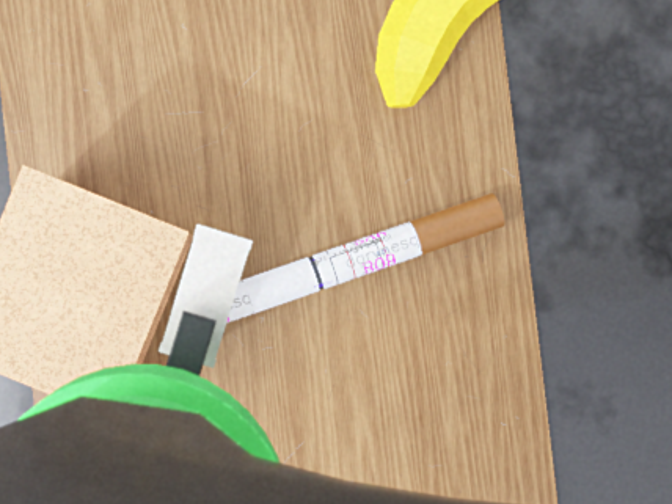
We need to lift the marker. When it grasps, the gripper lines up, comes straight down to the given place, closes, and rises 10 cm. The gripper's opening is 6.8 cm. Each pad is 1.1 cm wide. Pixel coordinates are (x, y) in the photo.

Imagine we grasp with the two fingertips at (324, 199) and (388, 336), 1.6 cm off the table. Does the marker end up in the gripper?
No
